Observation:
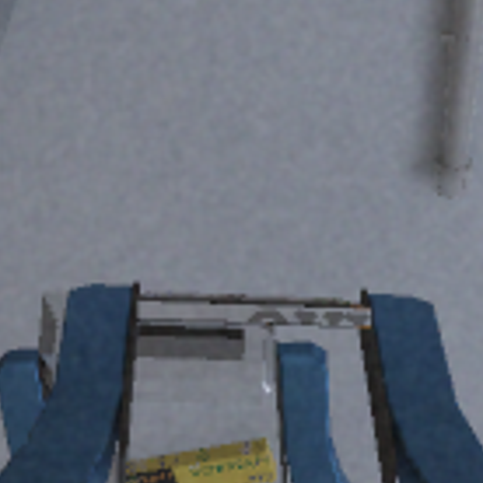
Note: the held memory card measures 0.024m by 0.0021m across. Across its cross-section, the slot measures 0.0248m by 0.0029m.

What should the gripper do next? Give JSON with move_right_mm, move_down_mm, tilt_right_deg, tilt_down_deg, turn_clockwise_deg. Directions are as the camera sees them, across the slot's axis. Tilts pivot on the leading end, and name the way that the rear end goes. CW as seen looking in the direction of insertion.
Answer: {"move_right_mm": -12.0, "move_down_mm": -0.5, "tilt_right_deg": -2, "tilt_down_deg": -18, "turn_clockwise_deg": 0}
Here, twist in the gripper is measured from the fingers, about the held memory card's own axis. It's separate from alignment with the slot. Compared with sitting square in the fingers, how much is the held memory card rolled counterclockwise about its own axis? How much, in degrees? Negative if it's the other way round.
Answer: 0
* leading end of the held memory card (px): (240, 302)
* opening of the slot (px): (152, 325)
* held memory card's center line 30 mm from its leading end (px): (252, 312)
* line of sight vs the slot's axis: 15 deg
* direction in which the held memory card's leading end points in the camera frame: [0.02, 0.07, 1.00]
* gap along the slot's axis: 0.012 m
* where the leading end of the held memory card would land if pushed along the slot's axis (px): (241, 327)
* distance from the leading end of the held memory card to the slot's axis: 0.012 m
